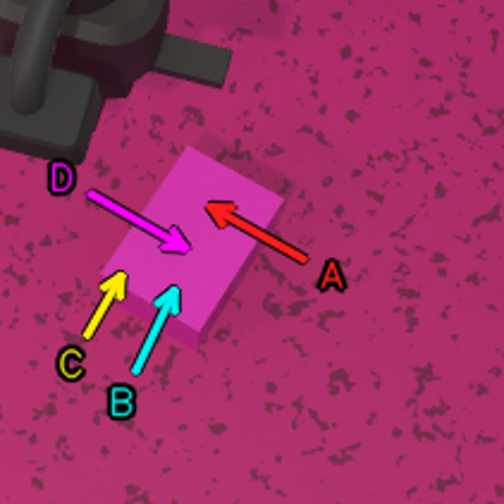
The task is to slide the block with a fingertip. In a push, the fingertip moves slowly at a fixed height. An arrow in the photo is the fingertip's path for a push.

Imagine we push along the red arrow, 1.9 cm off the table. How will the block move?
It slides, and turns counterclockwise by about 40° (seen from above).
